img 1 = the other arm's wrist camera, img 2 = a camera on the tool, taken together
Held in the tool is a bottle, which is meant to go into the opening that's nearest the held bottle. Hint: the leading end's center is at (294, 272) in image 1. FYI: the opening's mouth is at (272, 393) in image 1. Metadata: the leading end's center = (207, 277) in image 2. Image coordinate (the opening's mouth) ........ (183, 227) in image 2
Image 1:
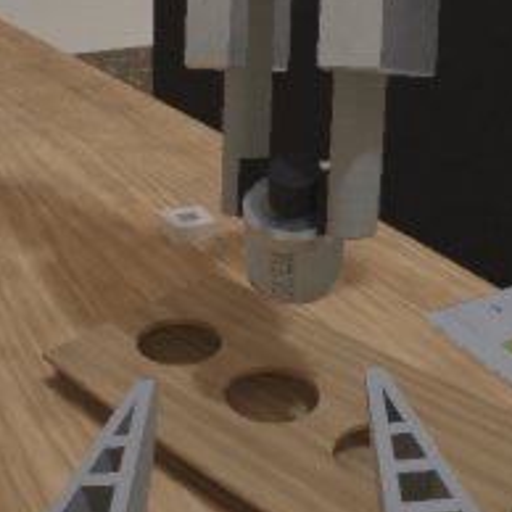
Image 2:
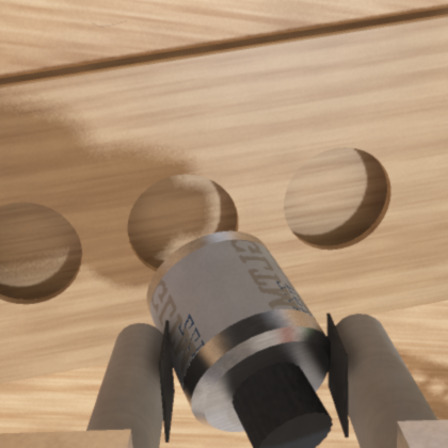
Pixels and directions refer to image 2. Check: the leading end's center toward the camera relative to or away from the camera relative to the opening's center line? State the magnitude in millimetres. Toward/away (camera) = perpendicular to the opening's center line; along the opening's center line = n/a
Toward, 7.8 mm

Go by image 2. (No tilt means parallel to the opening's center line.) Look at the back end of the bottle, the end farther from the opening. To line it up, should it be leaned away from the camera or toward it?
Toward it

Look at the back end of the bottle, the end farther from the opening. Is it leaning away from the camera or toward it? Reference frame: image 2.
Away

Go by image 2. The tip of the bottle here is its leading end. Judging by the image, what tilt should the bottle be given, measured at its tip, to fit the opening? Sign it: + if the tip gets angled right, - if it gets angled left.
8°
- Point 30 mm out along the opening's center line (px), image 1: (275, 323)
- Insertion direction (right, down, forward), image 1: [-0.06, 0.88, 0.47]
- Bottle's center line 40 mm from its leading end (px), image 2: (282, 415)
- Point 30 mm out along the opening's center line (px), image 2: (198, 273)
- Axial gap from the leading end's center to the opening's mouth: 46.8 mm
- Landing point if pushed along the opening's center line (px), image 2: (181, 203)
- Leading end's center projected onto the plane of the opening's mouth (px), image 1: (287, 384)

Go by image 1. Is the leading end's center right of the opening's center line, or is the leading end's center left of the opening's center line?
Right

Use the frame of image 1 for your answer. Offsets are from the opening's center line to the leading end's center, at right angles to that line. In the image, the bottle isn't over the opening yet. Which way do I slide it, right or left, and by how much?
Left, 5.3 mm
